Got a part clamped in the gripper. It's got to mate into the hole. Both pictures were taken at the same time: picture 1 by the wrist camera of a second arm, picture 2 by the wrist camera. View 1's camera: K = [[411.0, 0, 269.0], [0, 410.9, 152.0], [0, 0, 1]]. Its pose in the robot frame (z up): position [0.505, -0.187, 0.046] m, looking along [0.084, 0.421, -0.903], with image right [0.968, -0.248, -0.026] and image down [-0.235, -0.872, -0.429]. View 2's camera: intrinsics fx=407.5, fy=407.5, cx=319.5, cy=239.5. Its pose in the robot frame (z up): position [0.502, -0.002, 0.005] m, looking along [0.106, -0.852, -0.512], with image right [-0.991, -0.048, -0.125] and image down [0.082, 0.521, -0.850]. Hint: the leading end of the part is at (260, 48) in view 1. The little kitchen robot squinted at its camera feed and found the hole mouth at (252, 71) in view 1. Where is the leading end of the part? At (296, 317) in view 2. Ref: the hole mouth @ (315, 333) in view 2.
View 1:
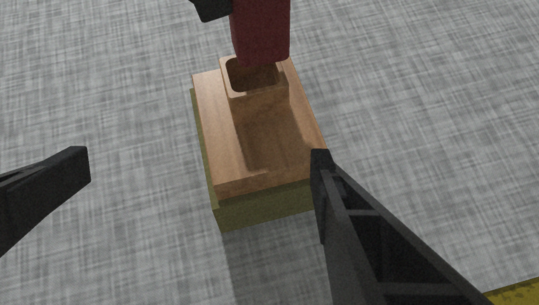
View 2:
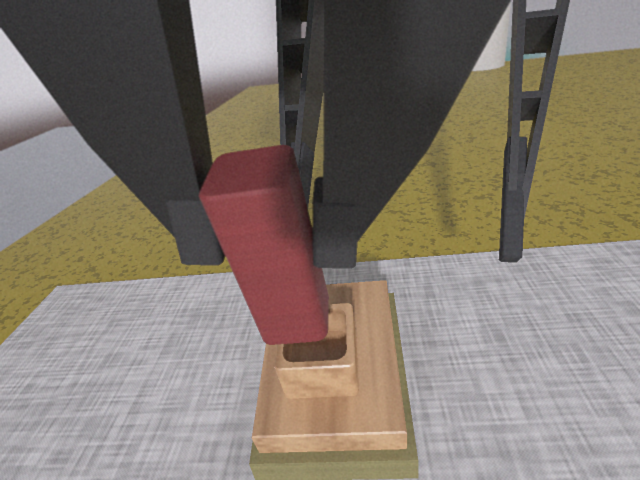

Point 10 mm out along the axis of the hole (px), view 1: (249, 50)
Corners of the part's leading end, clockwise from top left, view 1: (232, 37), (277, 29), (289, 59), (241, 68)
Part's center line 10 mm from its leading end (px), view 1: (258, 25)
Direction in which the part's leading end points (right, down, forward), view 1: [0.03, 0.57, 0.82]
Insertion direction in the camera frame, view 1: [0.07, 0.56, 0.82]
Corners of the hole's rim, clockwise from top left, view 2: (287, 311), (345, 307), (347, 359), (281, 362)
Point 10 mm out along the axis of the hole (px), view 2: (310, 312)
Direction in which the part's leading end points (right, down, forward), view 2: [0.17, 0.75, 0.64]
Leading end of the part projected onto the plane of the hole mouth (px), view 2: (302, 336)
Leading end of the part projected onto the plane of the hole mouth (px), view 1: (262, 67)
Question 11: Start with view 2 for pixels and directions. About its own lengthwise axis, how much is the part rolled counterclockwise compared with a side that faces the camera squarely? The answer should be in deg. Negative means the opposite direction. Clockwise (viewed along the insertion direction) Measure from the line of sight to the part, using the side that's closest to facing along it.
-18
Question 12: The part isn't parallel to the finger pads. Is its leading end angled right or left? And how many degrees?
10 degrees right
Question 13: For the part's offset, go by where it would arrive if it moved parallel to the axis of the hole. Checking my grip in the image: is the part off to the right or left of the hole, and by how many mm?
Left, 4 mm
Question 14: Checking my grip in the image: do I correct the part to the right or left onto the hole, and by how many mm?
Right, 4 mm
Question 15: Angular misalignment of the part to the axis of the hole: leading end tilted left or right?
Right
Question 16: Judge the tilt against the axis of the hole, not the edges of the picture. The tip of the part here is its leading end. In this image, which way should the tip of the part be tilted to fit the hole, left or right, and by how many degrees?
Left, 2 degrees
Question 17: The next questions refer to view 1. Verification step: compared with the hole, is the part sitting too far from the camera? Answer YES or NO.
YES
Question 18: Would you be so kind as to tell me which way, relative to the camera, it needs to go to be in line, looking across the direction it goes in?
Toward the camera
